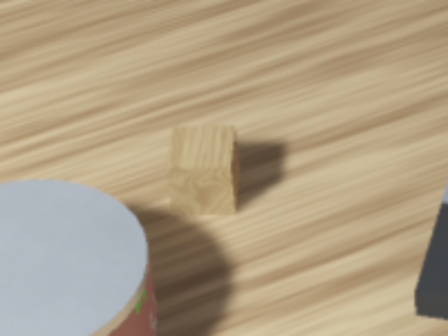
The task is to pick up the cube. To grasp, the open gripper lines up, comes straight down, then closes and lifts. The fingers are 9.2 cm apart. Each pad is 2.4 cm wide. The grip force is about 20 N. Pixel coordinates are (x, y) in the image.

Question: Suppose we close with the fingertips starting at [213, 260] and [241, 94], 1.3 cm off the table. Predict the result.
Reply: It's held firmly, and lifts cleanly.
